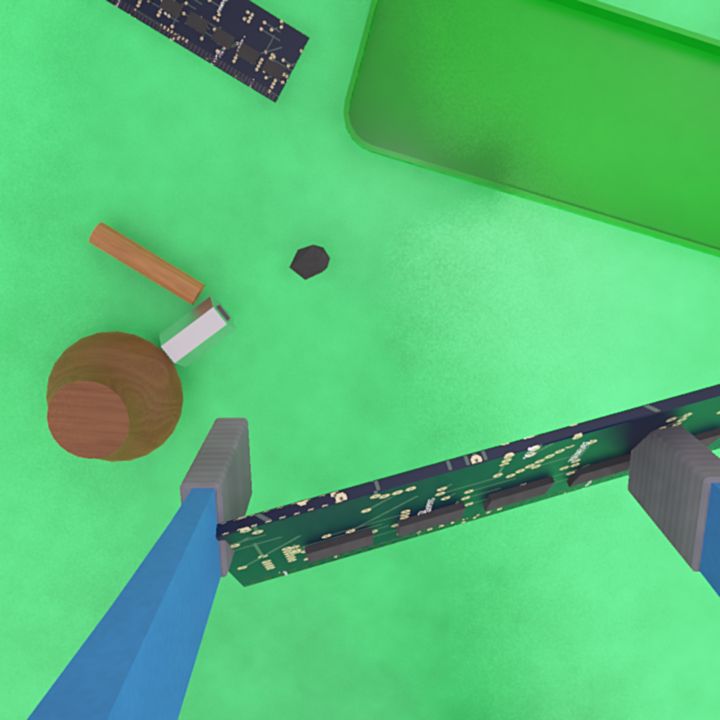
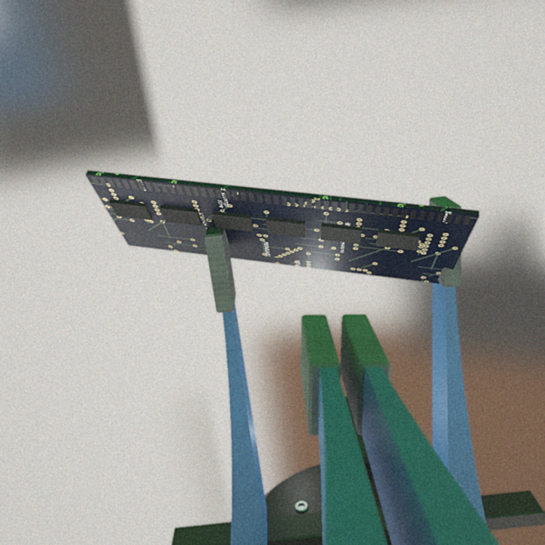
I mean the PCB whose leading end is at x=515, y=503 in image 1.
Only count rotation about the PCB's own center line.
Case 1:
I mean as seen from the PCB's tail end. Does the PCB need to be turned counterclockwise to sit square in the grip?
No
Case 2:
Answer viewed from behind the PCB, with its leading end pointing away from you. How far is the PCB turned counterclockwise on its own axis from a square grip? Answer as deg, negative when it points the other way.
15
